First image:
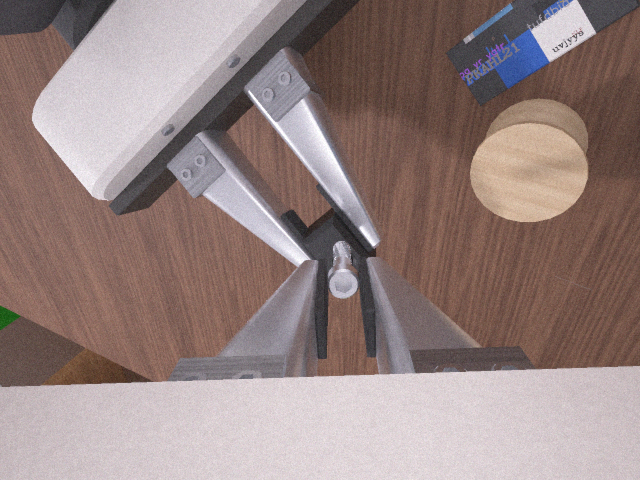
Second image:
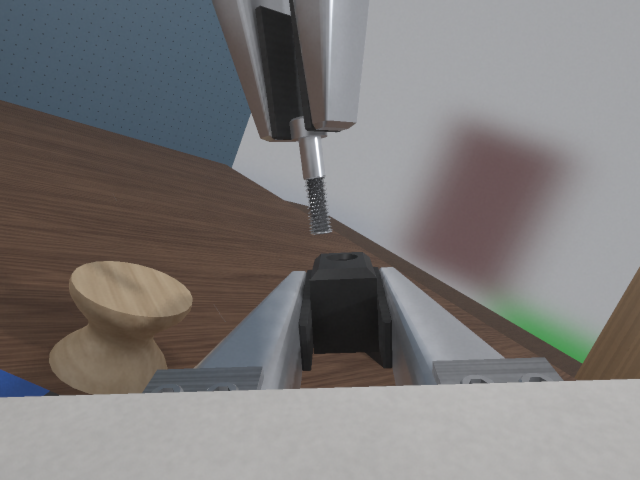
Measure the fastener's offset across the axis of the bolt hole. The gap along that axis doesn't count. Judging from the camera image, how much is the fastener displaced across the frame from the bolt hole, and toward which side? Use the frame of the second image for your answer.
5 mm toward the left
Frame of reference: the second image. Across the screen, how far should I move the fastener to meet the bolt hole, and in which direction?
5 mm to the right
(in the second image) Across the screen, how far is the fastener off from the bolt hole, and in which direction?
5 mm to the left
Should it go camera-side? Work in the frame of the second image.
No.
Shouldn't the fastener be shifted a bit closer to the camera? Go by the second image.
No
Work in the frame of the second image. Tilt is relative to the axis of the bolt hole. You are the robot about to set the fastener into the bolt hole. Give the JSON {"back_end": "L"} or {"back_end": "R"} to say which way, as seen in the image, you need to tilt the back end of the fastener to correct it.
{"back_end": "R"}
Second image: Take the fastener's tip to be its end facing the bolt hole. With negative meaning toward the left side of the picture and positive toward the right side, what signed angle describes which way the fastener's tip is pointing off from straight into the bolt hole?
+4.1°
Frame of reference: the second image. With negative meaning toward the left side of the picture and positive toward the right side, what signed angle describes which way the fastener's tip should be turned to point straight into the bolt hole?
-4.1°
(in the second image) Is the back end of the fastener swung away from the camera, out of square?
Yes
